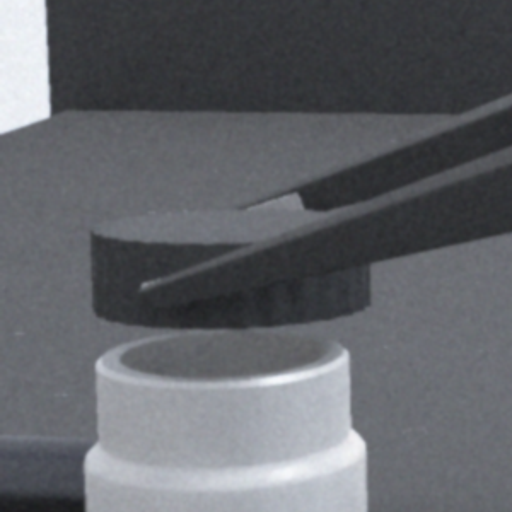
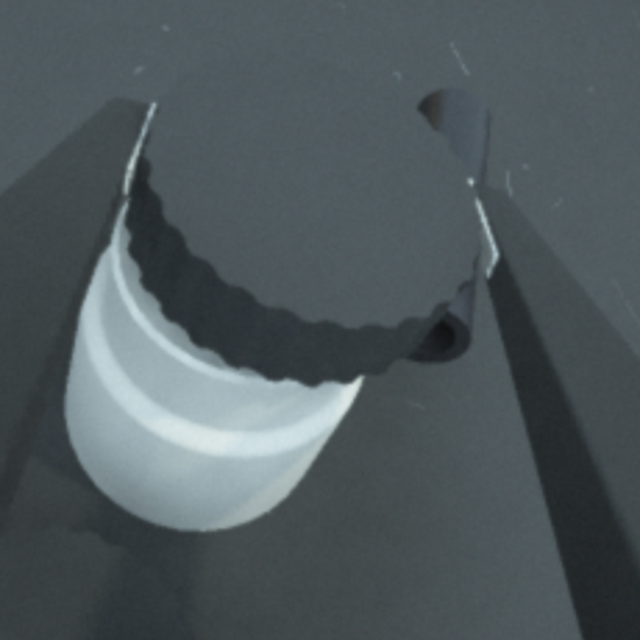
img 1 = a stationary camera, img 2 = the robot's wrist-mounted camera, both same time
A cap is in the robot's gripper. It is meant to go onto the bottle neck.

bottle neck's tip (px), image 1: (223, 354)
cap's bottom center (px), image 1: (233, 306)
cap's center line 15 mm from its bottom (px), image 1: (232, 238)
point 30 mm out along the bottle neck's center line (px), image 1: (219, 217)
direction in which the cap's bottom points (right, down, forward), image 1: [0.00, 0.99, 0.13]
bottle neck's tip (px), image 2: (256, 255)
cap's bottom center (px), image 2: (289, 237)
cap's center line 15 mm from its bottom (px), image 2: (316, 184)
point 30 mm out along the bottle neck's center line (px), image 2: (300, 148)
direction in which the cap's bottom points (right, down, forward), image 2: [-0.32, 0.65, 0.69]
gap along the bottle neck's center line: 9.7 mm
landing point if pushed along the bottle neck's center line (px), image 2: (275, 268)
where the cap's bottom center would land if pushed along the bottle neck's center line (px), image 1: (235, 350)
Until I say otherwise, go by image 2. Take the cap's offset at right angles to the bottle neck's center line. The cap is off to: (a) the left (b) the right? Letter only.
b
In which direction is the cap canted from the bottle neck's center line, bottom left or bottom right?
left
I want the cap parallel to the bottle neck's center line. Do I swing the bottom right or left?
right
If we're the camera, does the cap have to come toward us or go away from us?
away from us
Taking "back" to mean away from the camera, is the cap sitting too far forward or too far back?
too far forward
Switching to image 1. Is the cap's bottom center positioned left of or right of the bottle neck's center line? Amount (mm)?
right, 2.5 mm
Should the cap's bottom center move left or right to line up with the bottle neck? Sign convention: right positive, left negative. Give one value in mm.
-2.5
